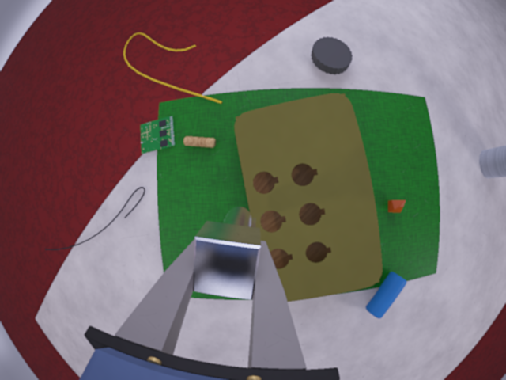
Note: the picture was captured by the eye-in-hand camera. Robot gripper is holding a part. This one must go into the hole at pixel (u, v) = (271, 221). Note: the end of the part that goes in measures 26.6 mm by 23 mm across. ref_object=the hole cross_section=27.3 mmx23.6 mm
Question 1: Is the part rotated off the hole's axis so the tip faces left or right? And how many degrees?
Left, 11°
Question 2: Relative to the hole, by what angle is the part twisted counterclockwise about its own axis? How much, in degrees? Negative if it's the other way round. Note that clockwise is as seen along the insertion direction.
-19
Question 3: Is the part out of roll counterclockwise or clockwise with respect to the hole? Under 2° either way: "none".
Clockwise
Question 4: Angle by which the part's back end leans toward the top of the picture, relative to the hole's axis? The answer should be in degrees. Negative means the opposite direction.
-9
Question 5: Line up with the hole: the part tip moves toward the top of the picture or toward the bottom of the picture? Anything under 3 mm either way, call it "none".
Down
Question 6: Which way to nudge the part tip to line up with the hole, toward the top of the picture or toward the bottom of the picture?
Down
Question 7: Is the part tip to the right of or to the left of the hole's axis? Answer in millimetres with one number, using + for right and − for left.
-25.0
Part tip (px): [238, 218]
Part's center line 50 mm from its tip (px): [233, 238]
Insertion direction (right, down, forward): [0.20, 0.01, 0.98]
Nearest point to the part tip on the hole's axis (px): [266, 226]
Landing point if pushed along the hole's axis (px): [247, 214]
